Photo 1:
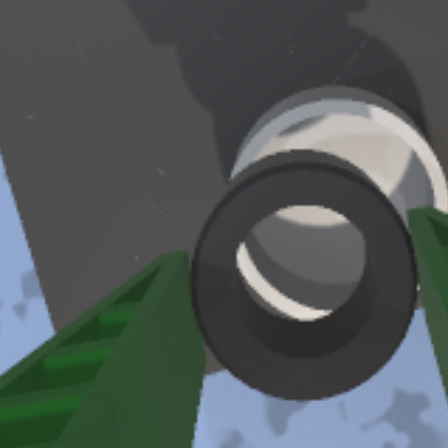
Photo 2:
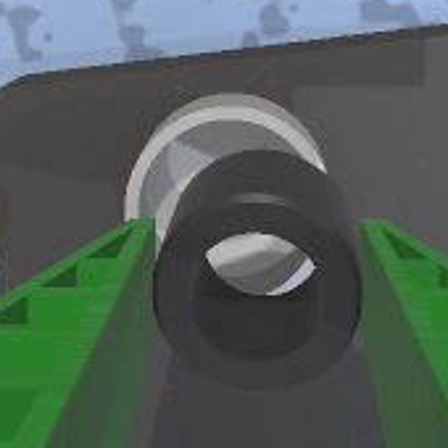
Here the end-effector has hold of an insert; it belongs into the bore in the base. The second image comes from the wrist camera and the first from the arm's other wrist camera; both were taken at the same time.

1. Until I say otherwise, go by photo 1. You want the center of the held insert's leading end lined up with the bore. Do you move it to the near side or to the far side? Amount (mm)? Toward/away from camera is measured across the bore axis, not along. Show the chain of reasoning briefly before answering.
Photo 1: leading end at [301, 252], bore at [337, 212]
Photo 2: leading end at [262, 239], bore at [228, 210]
Let g be the gap along the axis, d the offset away from photo 1's camera, and s the offset to the right in photo 1
s ≈ -5.7 mm
In photo 1 it looks 5.0 mm out along the axis: 0.29 g + 0.96 d + 0.06 s = 5.0
In photo 2 it looks 3.7 mm out along the axis: 0.3 g - 0.95 d - 0.03 s = 3.7
Solving: g = 15.0 mm, d = 1.0 mm
So: 1.0 mm to the near side
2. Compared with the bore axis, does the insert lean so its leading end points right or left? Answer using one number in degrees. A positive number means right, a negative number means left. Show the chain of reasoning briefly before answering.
Leading end at [301, 252]
10 mm back along its center line: [303, 268]
If it were straight, that would be at [300, 278]
The difference has a component of 2.9 px right
At about 7.48 px/mm, that's 2.9 / 7.48 = 0.4 mm
Its tail end leans asin(0.4 / 10) = 2° that way, so its leading end points left
So: -2
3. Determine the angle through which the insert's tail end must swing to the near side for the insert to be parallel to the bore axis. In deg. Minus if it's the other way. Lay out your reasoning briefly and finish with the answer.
If it were straight, the insert would be seen about 19° from end-on
It's seen about 11° from end-on
Its tail end leans 19 - 11 = 8° to the near side, so its leading end points to the far side
So: -8
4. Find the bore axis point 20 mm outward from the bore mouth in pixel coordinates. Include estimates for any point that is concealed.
[341, 256]
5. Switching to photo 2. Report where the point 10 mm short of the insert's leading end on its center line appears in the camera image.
[259, 271]
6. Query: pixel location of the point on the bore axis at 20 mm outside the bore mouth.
[224, 252]
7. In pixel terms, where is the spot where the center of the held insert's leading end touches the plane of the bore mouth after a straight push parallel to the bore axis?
[262, 209]
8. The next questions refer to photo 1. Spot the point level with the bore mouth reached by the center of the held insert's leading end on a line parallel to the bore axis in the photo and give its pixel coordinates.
[302, 220]
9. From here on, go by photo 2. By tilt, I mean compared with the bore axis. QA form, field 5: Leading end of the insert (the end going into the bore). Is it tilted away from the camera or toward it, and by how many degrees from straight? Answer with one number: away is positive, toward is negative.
-7°
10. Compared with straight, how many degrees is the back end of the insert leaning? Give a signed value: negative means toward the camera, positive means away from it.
+7°
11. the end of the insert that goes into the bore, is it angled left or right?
right
